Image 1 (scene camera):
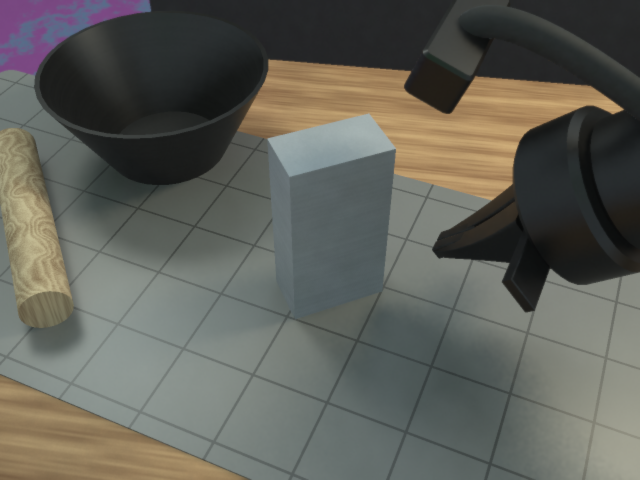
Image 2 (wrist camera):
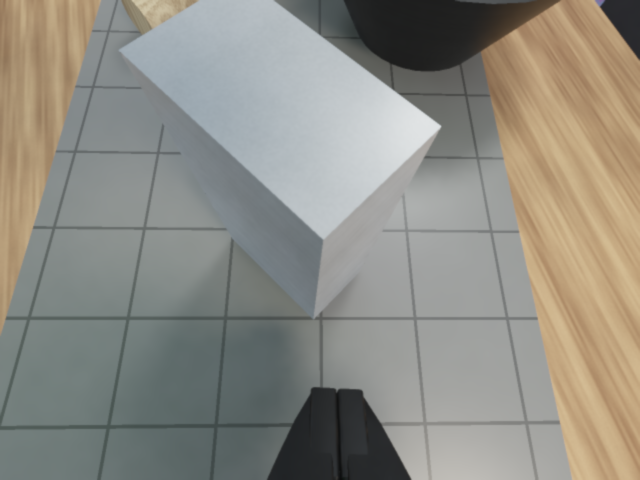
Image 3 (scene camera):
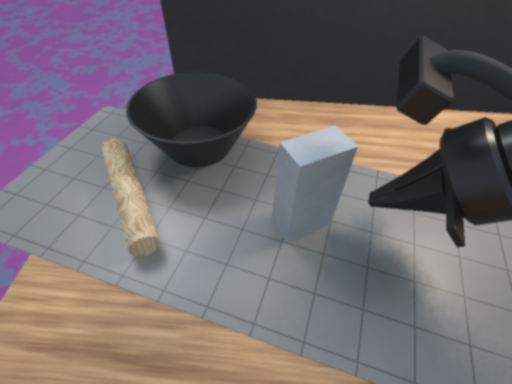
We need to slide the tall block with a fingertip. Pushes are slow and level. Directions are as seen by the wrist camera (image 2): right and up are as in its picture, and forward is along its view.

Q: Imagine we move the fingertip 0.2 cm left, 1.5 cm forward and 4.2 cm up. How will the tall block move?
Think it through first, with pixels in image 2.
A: The push goes from [336, 395] to [328, 266].
In image 2, it goes mostly up.
The center of mass is at [289, 207]. Projected to the push's height, it's at [290, 218].
The push's line passes right of the center of mass.
Pushing up, right of the center of mass, turns it counterclockwise.
Answer: It slides, and turns counterclockwise by about 5° (seen from above).
